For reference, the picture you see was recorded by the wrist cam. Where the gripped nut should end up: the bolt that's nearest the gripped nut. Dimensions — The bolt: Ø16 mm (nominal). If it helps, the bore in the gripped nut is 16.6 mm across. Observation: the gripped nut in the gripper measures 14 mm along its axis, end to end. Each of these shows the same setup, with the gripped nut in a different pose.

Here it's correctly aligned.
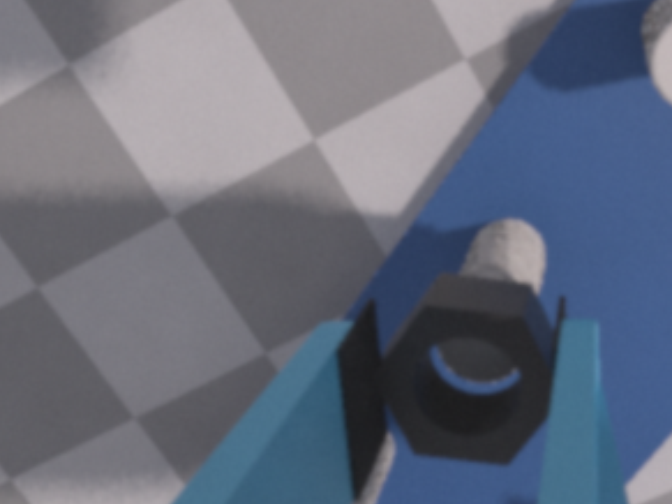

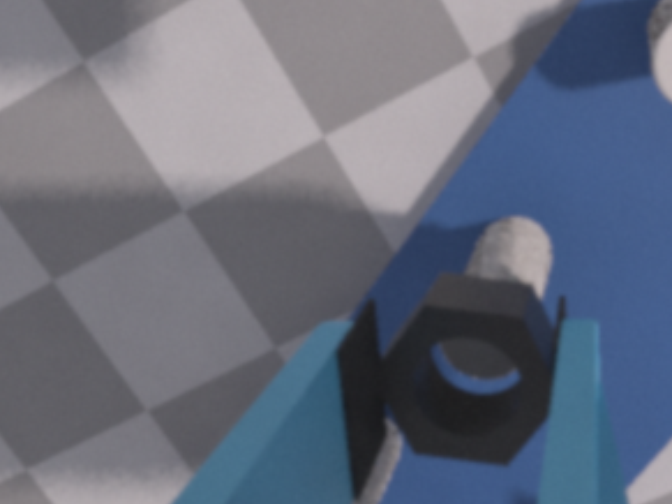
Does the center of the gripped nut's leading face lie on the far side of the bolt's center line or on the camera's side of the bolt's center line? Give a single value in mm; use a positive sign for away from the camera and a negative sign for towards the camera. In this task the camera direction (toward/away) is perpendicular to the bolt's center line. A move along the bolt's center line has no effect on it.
0.1
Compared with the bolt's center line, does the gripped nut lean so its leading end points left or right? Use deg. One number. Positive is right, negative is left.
0
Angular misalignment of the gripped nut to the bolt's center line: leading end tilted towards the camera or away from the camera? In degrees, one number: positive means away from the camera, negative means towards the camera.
0
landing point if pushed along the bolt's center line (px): [483, 341]
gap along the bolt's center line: 2.5 mm

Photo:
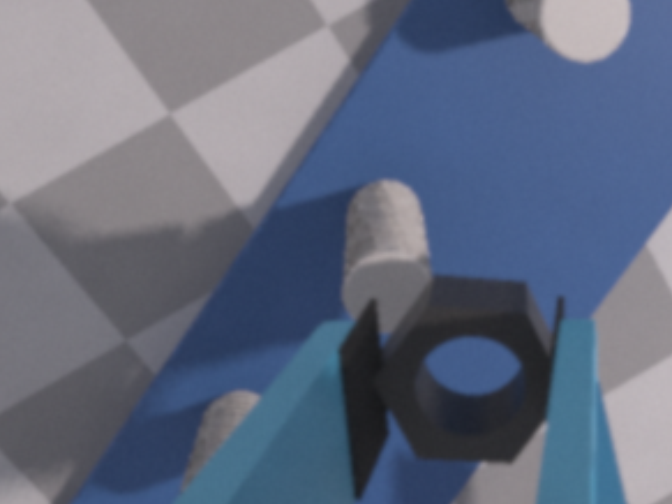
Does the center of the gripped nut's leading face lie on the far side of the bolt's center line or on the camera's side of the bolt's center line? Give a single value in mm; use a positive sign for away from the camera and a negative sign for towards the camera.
6.4
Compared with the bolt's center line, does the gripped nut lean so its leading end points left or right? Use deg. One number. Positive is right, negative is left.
8
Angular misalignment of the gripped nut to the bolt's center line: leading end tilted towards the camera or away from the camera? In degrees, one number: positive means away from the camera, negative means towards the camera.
3
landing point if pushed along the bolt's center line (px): [466, 315]
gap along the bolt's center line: 13.5 mm

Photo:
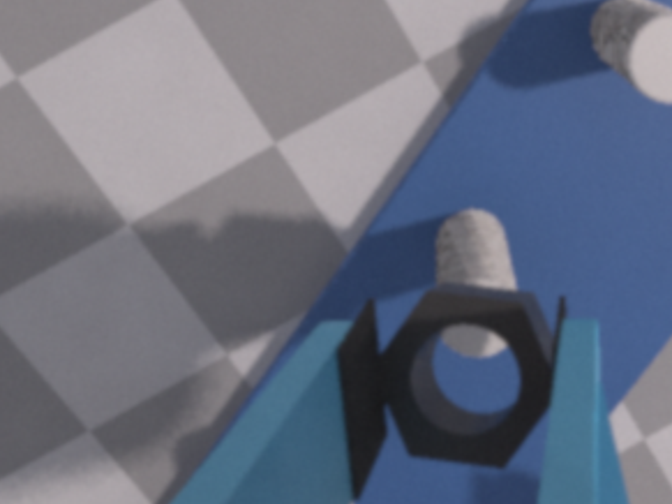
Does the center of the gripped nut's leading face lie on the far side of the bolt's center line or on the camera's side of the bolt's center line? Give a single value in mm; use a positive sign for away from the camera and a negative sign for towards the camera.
0.0
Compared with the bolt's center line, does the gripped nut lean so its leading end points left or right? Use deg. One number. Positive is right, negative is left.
12
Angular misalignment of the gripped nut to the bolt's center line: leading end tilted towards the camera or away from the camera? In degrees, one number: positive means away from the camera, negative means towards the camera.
17
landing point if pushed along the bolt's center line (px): [478, 320]
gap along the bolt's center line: 17.6 mm

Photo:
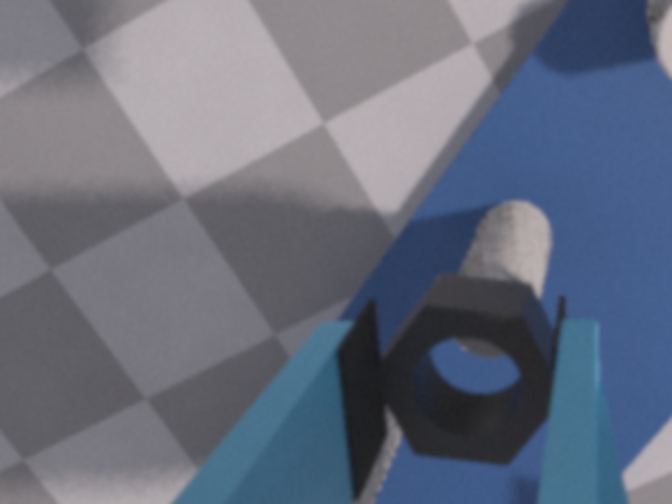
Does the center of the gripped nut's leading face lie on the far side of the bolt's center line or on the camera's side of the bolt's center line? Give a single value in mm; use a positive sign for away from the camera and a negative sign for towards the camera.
2.9
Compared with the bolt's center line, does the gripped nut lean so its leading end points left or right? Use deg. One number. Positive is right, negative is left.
0
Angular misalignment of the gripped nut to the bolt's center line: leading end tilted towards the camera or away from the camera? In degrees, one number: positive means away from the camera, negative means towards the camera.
0
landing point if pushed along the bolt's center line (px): [484, 332]
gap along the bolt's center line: 6.0 mm

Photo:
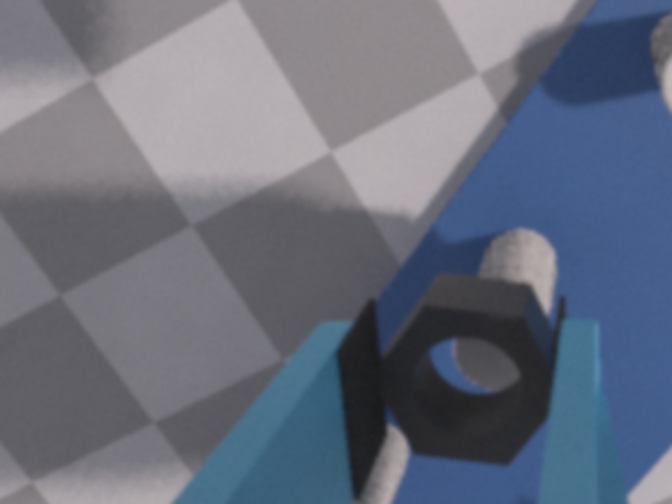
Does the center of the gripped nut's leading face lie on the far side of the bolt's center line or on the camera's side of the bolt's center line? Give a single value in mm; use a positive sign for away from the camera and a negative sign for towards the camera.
-3.0
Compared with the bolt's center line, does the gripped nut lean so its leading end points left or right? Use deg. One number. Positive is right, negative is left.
0
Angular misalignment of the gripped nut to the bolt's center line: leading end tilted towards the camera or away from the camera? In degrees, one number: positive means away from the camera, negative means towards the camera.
0
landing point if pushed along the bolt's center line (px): [484, 332]
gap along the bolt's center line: 6.1 mm

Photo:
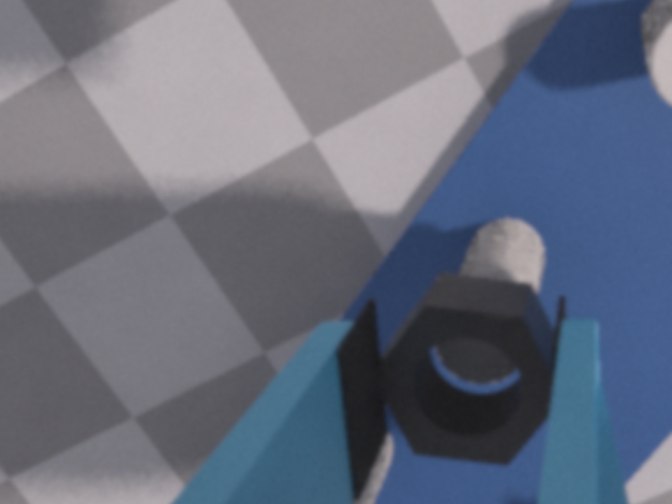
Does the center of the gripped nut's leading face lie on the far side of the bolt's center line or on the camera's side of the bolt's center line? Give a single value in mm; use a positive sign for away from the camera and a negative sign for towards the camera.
-0.1
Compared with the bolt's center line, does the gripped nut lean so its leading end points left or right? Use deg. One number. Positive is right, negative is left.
0
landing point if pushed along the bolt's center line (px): [480, 345]
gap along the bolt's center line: 1.1 mm

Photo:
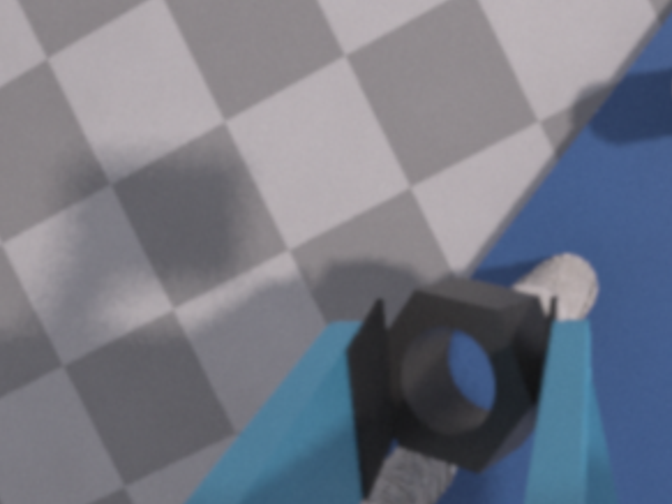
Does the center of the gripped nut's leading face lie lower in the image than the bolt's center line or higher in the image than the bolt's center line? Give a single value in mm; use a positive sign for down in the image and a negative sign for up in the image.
-0.3
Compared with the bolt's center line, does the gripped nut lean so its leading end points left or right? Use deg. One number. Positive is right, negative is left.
16
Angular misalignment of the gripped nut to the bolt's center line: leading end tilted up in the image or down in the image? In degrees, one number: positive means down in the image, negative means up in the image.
0
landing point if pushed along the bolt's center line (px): [529, 322]
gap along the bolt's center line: 30.4 mm
